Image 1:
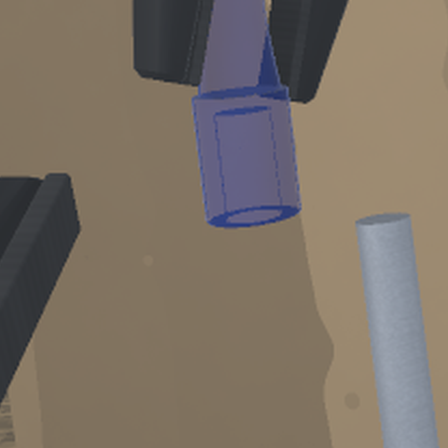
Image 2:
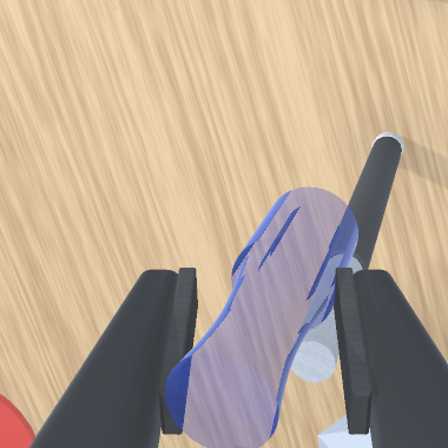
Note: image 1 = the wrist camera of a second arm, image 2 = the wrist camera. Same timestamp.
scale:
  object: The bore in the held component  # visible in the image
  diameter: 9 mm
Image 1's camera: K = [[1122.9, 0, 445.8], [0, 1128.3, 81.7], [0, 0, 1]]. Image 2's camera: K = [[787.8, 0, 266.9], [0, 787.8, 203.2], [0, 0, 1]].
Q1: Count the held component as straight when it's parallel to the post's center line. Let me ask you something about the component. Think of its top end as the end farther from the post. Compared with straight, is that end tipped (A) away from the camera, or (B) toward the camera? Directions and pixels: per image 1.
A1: B
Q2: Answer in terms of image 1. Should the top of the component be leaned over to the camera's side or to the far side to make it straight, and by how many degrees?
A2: To the far side, 3 degrees.
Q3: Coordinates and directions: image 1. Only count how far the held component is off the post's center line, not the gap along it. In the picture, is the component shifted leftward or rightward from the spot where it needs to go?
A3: It's shifted leftward.
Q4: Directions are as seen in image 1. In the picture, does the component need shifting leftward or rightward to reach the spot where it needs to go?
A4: It needs shifting rightward.
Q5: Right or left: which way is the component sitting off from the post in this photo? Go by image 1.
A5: left
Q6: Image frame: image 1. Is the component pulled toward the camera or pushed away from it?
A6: pushed
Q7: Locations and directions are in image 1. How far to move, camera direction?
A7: 16 mm toward the camera.
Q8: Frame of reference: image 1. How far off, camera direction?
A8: 16 mm too far from the camera.
